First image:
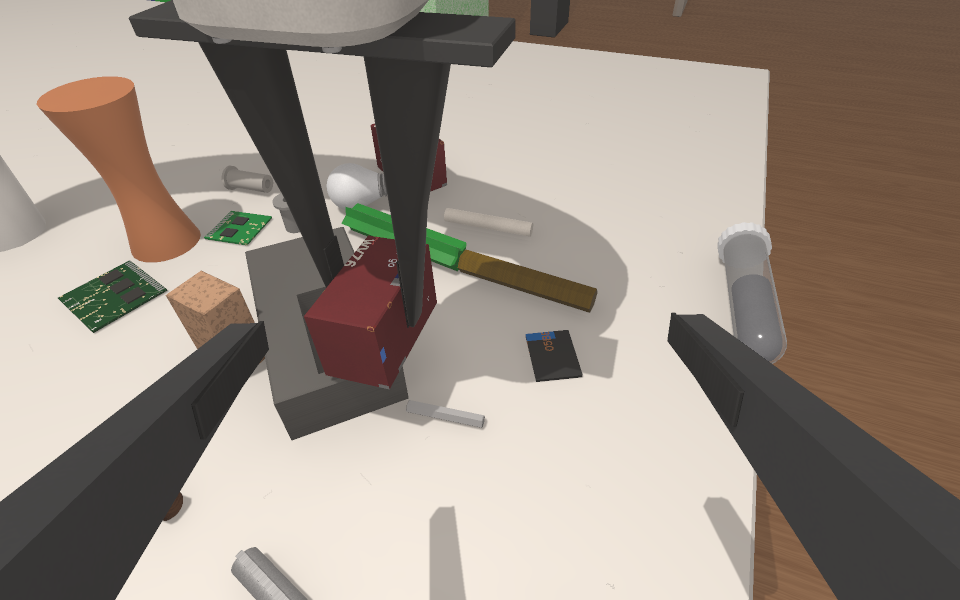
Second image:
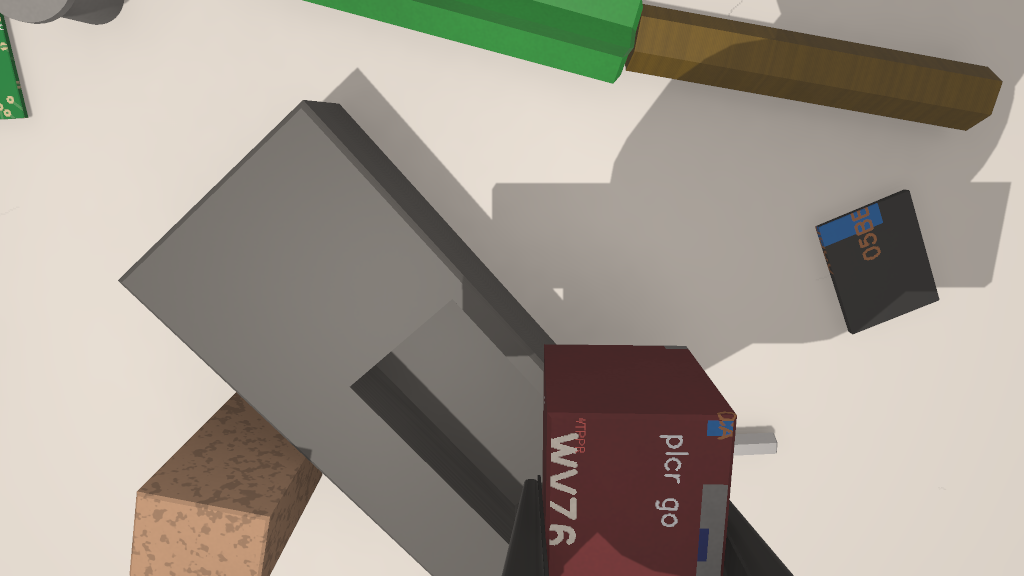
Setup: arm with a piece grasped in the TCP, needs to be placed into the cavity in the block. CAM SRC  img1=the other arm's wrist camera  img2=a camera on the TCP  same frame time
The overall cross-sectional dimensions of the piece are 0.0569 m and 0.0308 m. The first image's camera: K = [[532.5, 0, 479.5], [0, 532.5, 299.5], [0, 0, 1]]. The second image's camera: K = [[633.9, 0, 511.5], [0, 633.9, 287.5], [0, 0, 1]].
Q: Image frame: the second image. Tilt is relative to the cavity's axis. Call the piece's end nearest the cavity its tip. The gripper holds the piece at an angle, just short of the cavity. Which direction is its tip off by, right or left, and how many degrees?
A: Right, 2 degrees
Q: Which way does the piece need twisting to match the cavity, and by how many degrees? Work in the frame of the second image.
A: Counterclockwise, 41°
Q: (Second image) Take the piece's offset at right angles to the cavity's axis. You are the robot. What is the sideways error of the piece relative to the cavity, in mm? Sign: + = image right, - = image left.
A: +27.5 mm
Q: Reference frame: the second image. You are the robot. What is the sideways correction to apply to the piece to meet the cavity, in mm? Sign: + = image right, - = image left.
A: -27.5 mm
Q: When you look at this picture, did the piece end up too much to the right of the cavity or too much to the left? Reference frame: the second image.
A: right
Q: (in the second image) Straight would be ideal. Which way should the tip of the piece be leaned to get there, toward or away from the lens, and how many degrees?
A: Toward the lens, 2°
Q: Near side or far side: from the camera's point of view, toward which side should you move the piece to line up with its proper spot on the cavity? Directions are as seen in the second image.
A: Near side
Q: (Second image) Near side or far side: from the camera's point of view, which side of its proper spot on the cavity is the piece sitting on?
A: Far side
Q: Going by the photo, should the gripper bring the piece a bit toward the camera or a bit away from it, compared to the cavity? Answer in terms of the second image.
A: A bit toward the camera, 9.4 mm.
